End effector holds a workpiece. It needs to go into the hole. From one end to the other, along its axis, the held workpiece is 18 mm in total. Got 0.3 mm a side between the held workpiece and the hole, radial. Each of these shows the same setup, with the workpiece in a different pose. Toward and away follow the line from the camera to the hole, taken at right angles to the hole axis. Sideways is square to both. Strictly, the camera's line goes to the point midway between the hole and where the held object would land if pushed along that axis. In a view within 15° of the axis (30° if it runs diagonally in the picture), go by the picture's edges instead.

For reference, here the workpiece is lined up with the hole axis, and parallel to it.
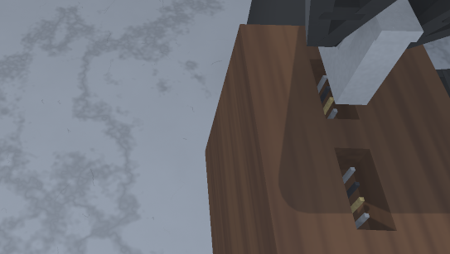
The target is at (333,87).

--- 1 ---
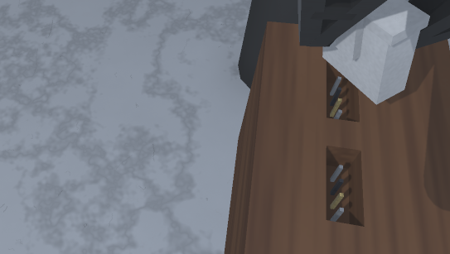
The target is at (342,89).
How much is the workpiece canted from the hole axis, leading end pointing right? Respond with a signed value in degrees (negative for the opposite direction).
+13.0
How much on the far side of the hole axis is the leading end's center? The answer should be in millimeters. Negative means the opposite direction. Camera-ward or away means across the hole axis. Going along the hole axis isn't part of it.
-2
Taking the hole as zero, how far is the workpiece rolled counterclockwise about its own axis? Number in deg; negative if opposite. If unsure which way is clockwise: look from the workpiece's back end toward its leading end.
+36.0
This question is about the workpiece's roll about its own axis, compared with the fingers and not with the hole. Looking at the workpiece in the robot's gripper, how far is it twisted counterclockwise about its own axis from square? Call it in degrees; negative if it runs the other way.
+24.6
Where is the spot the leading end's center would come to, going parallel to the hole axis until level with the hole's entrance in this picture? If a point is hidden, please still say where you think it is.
(346,99)

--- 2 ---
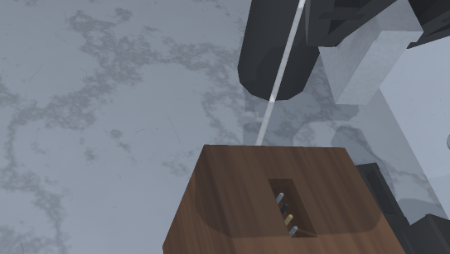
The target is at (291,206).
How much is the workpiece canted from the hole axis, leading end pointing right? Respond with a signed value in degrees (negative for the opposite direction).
+1.6
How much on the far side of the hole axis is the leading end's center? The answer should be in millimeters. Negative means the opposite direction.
+8
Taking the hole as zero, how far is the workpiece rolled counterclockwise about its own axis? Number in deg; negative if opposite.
-7.6
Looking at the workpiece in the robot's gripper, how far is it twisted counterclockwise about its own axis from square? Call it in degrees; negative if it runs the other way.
0.0
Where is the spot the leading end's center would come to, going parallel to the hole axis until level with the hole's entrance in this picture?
(279,171)

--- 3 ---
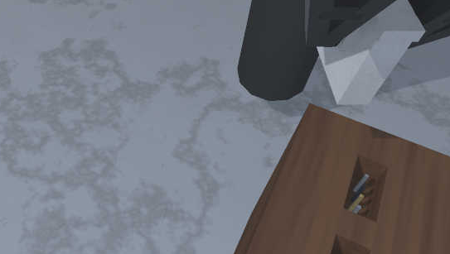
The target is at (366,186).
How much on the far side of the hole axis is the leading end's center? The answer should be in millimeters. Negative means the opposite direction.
+4
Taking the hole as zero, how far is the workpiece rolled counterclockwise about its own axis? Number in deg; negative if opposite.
+29.5
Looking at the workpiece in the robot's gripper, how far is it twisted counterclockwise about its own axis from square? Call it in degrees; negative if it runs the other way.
+2.3
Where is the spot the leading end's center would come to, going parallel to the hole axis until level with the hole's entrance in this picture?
(305,136)

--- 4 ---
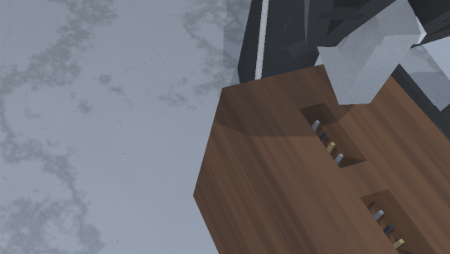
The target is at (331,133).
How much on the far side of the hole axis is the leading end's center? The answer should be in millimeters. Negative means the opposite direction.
+3
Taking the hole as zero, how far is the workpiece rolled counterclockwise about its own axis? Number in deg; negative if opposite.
-14.7
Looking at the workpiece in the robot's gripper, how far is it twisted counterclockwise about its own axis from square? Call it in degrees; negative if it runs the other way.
+4.6
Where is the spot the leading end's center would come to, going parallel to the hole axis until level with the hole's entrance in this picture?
(318,113)

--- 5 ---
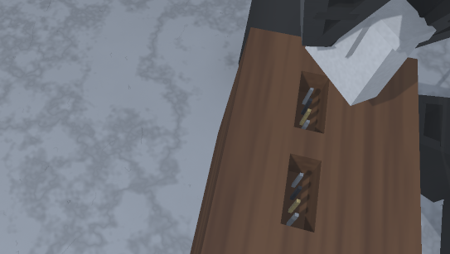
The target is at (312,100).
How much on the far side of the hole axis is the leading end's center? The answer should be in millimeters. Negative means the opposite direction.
-2
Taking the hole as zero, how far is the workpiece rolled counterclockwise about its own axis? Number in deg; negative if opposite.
+37.6
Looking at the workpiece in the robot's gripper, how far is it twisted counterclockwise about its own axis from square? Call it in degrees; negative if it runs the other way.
+23.2
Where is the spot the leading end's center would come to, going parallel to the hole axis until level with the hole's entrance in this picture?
(315,109)

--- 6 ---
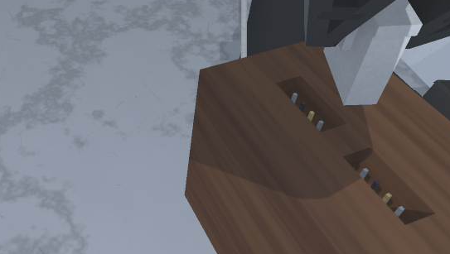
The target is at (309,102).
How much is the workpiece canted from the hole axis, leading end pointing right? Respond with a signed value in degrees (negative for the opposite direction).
+1.4
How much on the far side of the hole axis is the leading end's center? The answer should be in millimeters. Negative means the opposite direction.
0
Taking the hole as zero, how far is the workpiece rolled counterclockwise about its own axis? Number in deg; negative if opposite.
-22.4
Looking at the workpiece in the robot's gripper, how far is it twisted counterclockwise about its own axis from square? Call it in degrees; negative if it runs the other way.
0.0
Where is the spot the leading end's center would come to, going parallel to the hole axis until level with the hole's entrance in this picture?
(332,110)

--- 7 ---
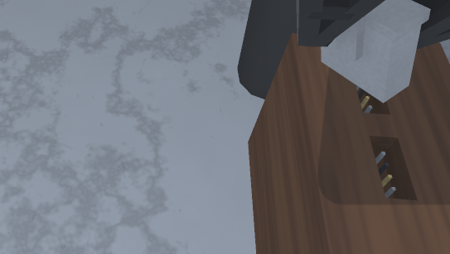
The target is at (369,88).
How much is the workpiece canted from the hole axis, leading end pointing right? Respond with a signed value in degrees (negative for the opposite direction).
+17.0
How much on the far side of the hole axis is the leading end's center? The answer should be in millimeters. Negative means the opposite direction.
-19
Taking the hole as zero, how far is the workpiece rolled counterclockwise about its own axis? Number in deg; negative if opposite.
+33.7
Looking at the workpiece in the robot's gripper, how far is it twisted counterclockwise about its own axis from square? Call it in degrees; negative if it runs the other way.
+30.3
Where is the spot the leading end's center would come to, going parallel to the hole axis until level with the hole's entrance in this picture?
(324,133)
